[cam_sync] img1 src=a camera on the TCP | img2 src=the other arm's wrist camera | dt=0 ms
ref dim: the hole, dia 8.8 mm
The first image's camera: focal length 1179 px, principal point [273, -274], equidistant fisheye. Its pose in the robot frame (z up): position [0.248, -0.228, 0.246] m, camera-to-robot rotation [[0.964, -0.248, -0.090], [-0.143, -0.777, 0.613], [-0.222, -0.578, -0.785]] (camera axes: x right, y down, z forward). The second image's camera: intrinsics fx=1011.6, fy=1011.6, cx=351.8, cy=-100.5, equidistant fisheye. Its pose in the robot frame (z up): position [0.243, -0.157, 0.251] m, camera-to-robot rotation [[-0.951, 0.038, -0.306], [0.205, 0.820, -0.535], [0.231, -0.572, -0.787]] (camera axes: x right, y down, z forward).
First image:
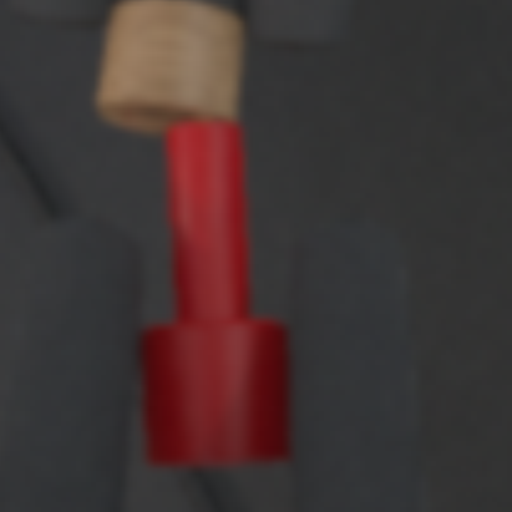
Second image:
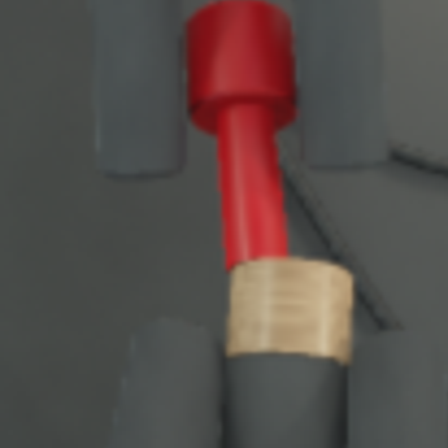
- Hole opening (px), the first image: [165, 119]
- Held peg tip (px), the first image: [204, 129]
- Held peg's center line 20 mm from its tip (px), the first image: [212, 312]
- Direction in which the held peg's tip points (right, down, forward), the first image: [-0.06, -0.83, 0.55]
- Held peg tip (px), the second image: [258, 268]
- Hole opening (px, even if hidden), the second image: [292, 276]
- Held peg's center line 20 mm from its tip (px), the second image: [245, 127]
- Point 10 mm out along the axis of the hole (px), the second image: [296, 202]
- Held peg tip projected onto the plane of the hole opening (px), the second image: [257, 274]
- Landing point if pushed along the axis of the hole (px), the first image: [205, 123]
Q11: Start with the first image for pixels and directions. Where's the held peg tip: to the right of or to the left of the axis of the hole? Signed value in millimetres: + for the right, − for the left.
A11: 4.3
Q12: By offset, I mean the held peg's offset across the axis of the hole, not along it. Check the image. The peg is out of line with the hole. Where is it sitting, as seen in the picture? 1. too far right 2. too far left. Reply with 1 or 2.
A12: 1
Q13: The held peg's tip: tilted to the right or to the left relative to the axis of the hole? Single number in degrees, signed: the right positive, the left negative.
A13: -9
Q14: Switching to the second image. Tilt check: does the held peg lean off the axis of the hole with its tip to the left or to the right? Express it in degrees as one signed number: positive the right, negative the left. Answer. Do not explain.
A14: 9
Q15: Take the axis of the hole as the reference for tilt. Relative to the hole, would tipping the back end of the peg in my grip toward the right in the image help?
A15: Yes
